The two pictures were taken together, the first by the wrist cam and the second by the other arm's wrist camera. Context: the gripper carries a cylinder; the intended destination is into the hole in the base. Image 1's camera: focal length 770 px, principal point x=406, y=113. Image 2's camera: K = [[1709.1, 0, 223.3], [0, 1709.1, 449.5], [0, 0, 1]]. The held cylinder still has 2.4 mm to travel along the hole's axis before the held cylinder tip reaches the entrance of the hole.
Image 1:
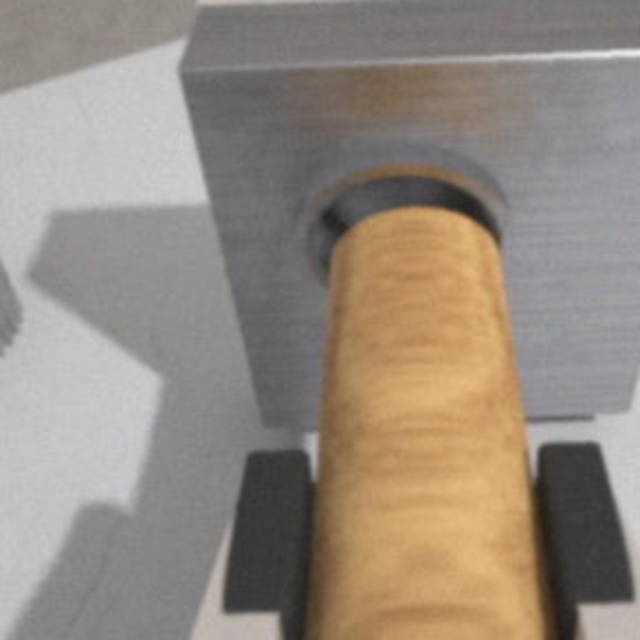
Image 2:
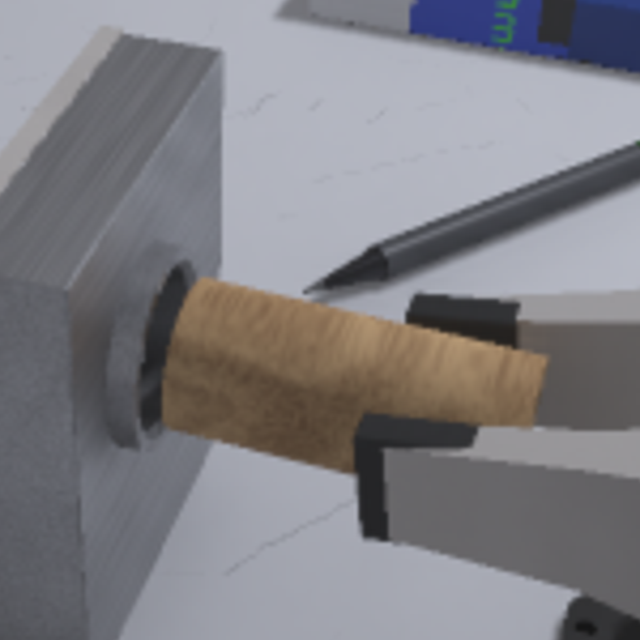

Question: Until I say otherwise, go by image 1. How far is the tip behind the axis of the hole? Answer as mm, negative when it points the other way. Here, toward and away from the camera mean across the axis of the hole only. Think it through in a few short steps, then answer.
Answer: Image 1: tip at x=415, y=266, hole at x=403, y=249
Image 2: tip at x=187, y=353, hole at x=169, y=350
Let g be the gap along the axis, d the offset away from image 1's camera, and s the offset to the right in image 1
s ≈ 1.6 mm
In image 1 it looks 2.6 mm out along the axis: 0.72 g + 0.69 d - 0.01 s = 2.6
In image 2 it looks 0.0 mm across the axis (down is positive): 0.77 d - 0.64 s = 0.0
Solving: g = 2.4 mm, d = 1.3 mm
=> 1.3

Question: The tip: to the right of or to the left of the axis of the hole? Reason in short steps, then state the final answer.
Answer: Tip at x=415, y=266, hole at x=403, y=249
Gap along the axis ≈ 2.4 mm
Pushed straight in, it lands at x=414, y=254
Its miss has a component of 10.7 px to the right
Scale that way ≈ 6.63 px/mm
Offset = 10.7 / 6.63 = 1.6 mm
=> right

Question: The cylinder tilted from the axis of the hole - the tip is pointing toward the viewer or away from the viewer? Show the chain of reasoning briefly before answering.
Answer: If it were straight, the cylinder would be seen about 47° from end-on
It's seen about 50° from end-on
Its rear end leans 50 - 47 = 3° away from the viewer, so its tip points toward the viewer
=> toward
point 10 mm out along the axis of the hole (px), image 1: x=405, y=301
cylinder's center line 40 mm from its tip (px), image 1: x=426, y=553
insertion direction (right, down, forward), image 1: [-0.03, -0.59, 0.81]
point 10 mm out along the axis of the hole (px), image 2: x=229, y=362
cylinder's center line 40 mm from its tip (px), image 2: x=430, y=412
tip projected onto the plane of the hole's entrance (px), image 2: x=172, y=350

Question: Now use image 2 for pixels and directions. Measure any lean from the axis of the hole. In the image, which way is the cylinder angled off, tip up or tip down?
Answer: Tip up

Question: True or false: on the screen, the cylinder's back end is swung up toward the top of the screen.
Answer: False
